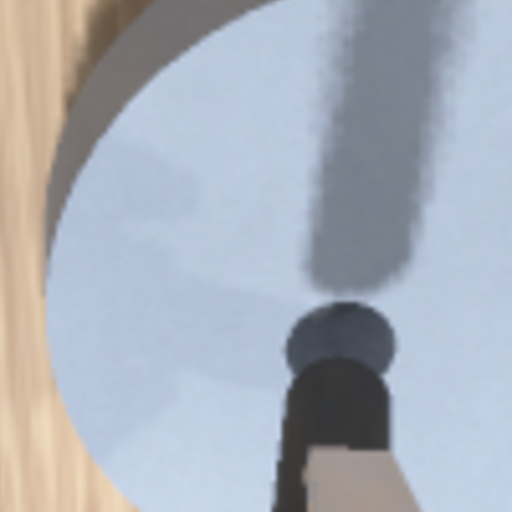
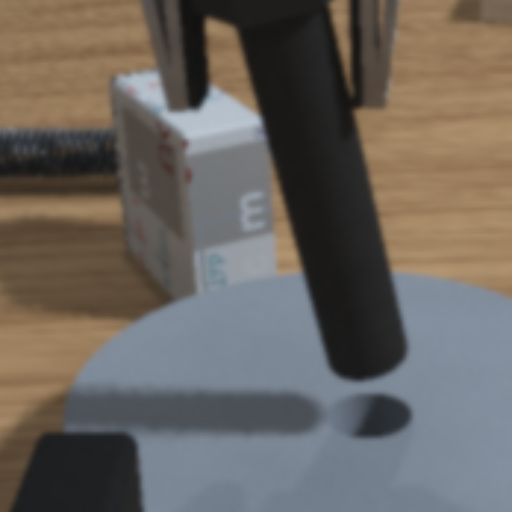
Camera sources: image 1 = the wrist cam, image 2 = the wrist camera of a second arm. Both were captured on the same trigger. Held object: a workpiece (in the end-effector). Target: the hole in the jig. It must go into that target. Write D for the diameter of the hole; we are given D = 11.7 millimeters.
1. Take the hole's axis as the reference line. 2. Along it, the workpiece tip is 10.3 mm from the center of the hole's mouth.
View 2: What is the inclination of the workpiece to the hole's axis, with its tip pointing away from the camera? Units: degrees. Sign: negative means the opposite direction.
9

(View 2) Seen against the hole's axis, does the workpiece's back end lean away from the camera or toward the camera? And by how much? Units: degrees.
9 degrees toward

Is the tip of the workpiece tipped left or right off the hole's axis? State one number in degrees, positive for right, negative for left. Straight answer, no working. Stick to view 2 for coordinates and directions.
10

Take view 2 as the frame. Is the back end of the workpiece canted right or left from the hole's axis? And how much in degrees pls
10 degrees left
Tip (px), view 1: (338, 406)
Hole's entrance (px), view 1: (341, 349)
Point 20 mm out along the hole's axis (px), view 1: (366, 463)
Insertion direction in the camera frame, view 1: [-0.01, -0.65, 0.76]
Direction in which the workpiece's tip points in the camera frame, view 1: [0.15, -0.51, 0.85]
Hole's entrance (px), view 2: (369, 415)
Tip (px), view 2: (367, 354)
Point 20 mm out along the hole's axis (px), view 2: (365, 282)
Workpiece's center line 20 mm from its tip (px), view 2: (336, 227)
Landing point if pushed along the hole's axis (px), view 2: (369, 421)
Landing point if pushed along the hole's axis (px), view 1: (326, 349)

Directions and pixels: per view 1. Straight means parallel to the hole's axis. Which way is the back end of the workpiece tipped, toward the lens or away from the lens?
Toward the lens

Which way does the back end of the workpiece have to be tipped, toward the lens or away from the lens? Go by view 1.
Away from the lens

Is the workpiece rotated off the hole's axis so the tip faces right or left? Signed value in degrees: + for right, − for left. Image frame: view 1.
6

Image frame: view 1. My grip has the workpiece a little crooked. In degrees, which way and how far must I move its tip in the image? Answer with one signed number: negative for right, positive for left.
6°
